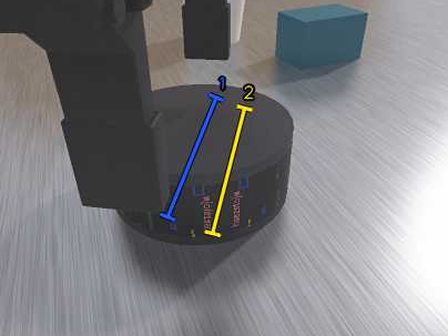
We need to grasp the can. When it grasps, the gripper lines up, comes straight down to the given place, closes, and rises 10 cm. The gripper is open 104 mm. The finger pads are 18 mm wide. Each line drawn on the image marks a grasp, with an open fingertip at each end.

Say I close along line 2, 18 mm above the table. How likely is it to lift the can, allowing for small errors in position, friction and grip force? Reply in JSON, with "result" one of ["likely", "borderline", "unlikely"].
{"result": "likely"}
